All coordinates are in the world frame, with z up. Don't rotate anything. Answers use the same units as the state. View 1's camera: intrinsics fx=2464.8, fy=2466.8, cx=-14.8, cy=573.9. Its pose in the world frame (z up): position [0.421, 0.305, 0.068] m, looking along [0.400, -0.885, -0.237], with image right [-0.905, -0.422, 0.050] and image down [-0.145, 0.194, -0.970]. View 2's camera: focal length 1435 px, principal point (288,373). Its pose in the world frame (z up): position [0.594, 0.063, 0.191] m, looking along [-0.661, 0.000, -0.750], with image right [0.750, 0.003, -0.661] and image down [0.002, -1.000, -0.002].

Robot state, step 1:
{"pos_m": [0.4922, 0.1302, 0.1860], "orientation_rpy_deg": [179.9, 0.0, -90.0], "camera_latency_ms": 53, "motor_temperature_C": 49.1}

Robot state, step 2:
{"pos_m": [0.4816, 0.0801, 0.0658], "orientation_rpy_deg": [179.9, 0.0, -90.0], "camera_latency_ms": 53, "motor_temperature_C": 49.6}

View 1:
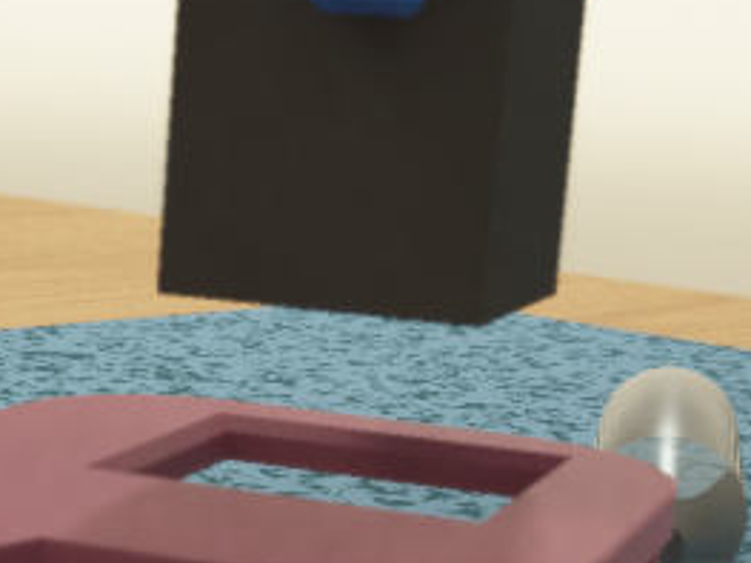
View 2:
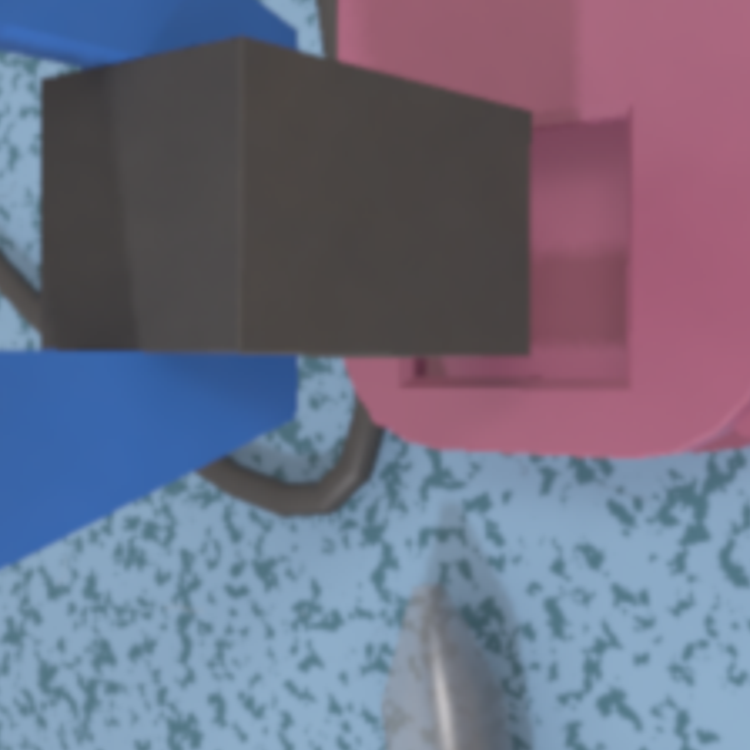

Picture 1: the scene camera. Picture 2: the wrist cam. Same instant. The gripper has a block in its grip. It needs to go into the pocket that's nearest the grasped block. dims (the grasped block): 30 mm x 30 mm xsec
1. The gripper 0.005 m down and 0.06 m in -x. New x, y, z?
[0.4216, 0.0801, 0.0608]

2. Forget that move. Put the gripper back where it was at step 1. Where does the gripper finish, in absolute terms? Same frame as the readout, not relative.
[0.4922, 0.1302, 0.1860]

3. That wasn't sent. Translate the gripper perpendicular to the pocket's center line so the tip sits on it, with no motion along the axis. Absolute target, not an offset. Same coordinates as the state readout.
[0.4828, 0.0796, 0.0658]
